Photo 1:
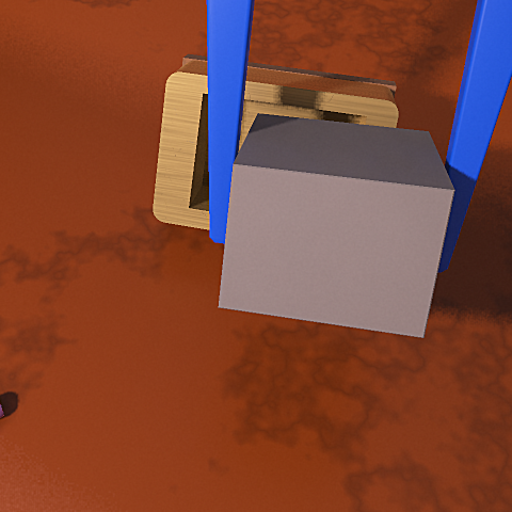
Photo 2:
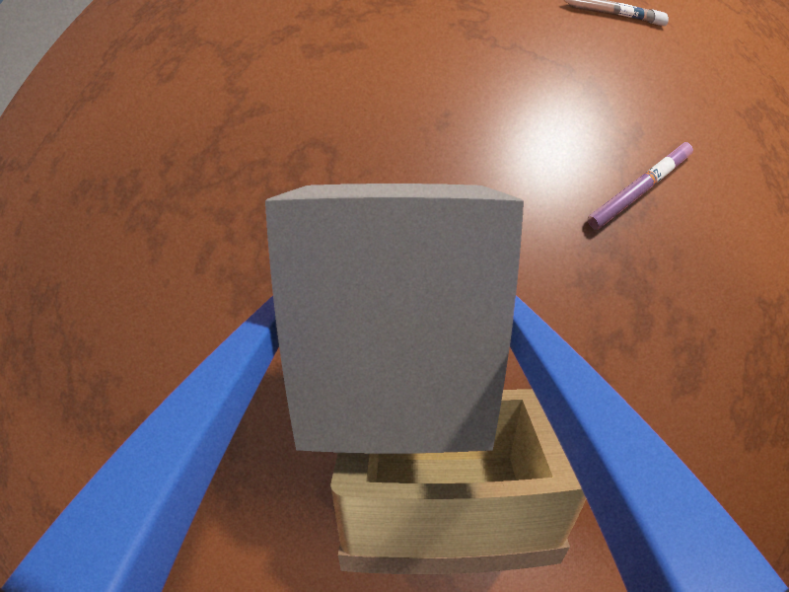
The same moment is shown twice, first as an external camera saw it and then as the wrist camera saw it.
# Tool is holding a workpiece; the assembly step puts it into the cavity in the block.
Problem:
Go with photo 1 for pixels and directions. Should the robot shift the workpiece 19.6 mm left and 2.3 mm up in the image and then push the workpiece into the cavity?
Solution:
Not yet. Turn the workpiece 2 degrees clockwise, as seen from its back end. Then make that move, and slide it straight in.
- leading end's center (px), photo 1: (332, 182)
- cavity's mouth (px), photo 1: (274, 164)
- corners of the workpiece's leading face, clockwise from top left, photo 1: (257, 112), (428, 131), (405, 249), (244, 228)
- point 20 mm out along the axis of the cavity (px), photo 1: (269, 179)
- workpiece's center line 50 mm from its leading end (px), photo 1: (330, 233)
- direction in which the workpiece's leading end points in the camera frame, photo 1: [0.21, -0.35, 0.91]
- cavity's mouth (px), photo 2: (456, 437)
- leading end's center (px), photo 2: (394, 410)
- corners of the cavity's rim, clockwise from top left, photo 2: (376, 400), (522, 399), (553, 477), (365, 482)
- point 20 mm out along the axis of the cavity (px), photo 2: (461, 385)
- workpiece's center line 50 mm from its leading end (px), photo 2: (394, 247)
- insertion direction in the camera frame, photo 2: [0.00, 0.94, 0.35]
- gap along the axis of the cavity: 10.4 mm
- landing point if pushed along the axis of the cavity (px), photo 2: (394, 436)
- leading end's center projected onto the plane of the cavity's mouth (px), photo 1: (332, 173)
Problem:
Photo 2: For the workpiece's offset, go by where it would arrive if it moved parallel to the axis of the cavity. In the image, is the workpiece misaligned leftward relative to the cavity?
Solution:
Yes
